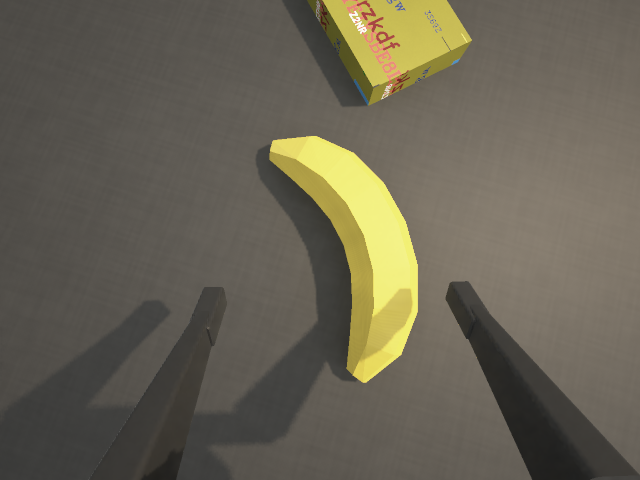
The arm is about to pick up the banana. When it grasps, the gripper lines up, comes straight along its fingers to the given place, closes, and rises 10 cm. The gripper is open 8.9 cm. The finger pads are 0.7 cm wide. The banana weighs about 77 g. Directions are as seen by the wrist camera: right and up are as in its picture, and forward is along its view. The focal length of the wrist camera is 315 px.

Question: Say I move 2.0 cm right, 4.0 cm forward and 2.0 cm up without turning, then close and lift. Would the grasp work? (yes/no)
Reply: yes

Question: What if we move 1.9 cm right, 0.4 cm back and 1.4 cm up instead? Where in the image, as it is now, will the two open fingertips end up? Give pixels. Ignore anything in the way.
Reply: (270, 260) and (498, 255)

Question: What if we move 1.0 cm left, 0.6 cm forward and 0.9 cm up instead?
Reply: (206, 271) and (417, 266)

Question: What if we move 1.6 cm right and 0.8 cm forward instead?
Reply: (268, 292) and (475, 287)

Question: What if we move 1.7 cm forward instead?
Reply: (237, 288) and (431, 284)

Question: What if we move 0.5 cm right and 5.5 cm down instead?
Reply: (238, 433) and (459, 426)

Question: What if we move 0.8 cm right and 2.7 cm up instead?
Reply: (244, 227) and (465, 223)
